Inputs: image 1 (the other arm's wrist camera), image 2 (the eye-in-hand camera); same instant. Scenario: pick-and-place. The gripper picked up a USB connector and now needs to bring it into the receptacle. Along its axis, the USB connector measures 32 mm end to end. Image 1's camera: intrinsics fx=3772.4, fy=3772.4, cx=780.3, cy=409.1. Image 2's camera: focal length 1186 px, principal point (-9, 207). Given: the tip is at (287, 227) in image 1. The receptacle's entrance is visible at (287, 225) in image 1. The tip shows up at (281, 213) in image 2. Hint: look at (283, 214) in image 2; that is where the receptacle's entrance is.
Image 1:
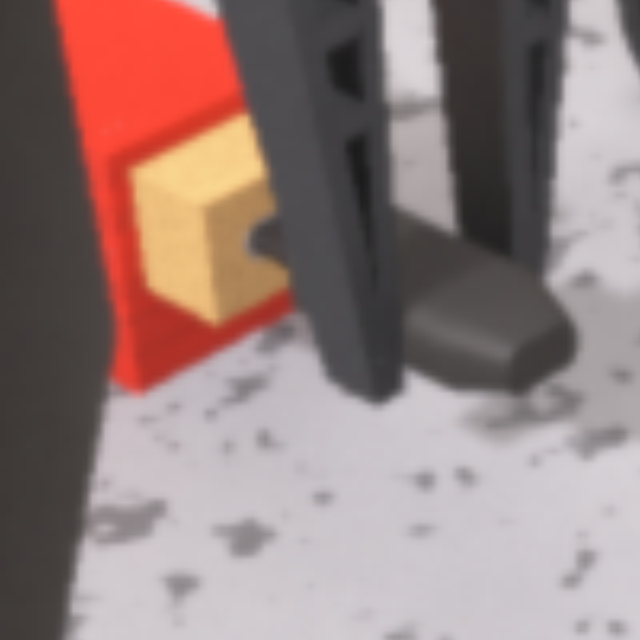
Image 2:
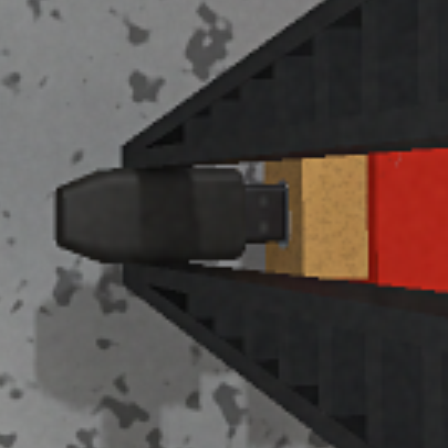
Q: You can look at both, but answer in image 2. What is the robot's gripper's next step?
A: It's lined up and straight, so slide it straight in.
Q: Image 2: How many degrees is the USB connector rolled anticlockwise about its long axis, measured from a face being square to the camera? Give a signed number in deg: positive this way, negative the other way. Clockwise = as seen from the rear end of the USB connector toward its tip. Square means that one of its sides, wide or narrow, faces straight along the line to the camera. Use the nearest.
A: -1
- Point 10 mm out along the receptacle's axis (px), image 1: (363, 264)
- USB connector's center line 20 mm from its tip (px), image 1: (442, 306)
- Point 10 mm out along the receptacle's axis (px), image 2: (216, 215)
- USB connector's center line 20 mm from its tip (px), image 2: (146, 215)
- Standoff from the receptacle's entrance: 0.000 m
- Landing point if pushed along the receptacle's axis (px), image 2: (282, 213)
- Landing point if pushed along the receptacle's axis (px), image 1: (286, 226)
